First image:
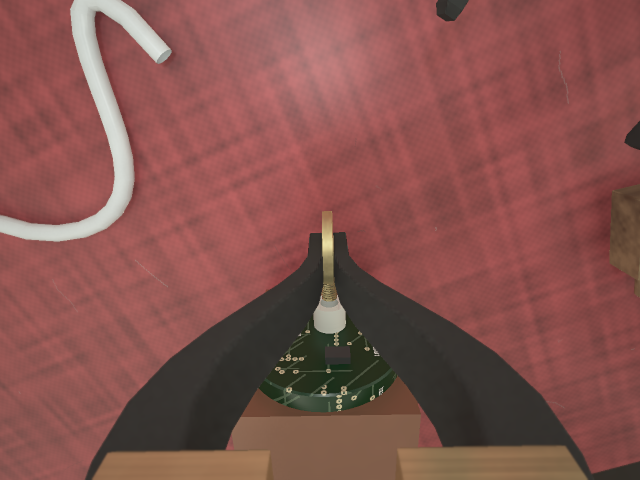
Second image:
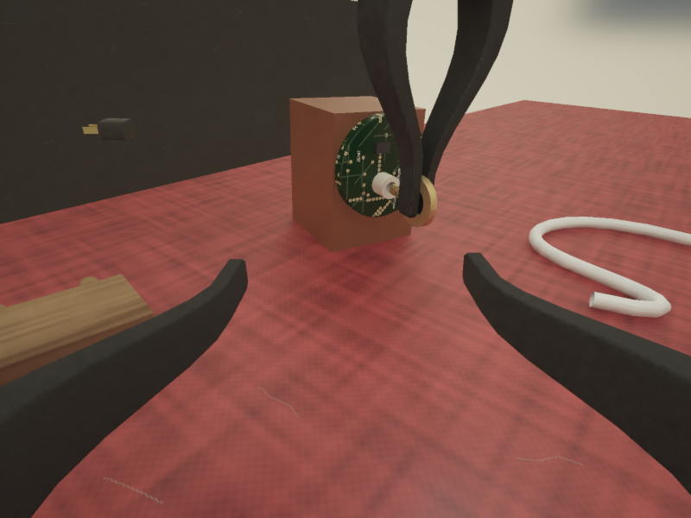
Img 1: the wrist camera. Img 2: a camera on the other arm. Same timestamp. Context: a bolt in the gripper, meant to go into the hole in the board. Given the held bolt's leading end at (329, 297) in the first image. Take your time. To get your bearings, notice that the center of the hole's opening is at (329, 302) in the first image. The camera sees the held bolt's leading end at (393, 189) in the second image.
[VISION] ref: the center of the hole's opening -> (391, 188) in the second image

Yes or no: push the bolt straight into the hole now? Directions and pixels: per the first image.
Yes. It's lined up and straight, so guide it straight in.
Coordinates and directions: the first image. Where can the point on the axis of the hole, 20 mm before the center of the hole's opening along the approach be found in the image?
(327, 244)
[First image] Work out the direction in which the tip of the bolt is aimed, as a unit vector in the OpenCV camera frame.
[0.03, 0.93, 0.38]
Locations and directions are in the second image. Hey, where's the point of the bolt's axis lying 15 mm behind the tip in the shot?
(413, 199)
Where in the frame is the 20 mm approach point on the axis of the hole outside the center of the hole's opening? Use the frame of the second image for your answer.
(418, 202)
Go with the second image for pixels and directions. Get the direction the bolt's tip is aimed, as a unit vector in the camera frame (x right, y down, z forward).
[-0.49, -0.43, 0.76]
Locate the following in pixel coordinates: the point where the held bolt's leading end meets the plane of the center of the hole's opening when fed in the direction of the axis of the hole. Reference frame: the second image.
(391, 188)
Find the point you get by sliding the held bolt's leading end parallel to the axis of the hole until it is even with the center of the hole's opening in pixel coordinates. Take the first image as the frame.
(329, 302)
